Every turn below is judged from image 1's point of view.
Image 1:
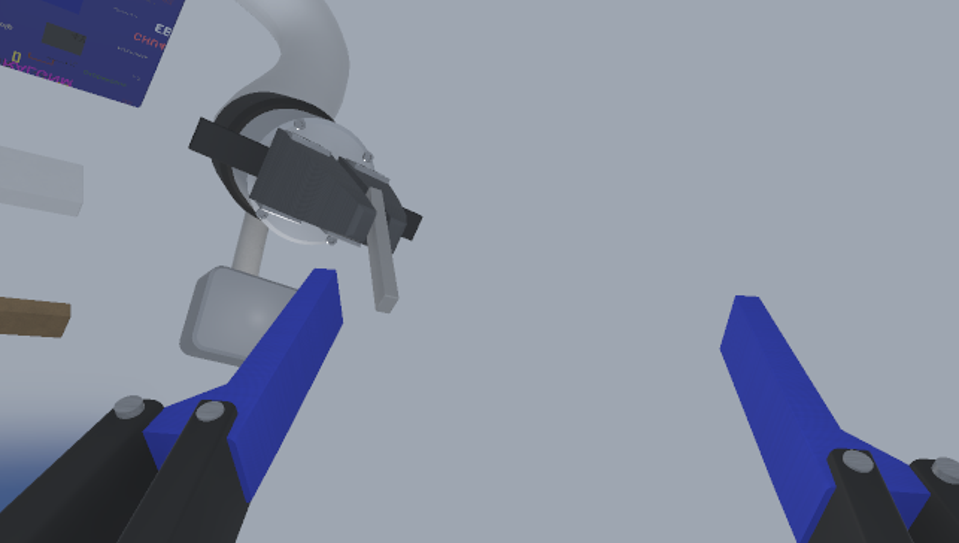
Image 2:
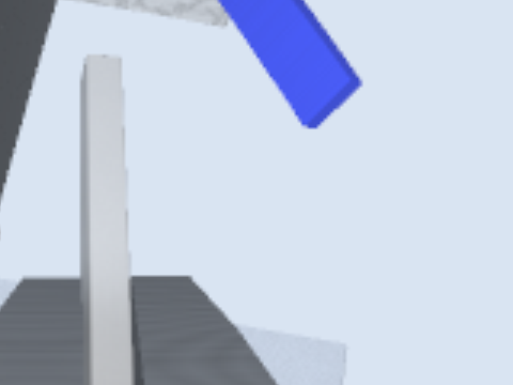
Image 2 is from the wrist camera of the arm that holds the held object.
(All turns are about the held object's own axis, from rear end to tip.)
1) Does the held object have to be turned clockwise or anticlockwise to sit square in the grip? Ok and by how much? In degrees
Clockwise, 8 degrees
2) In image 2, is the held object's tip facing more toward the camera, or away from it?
Away
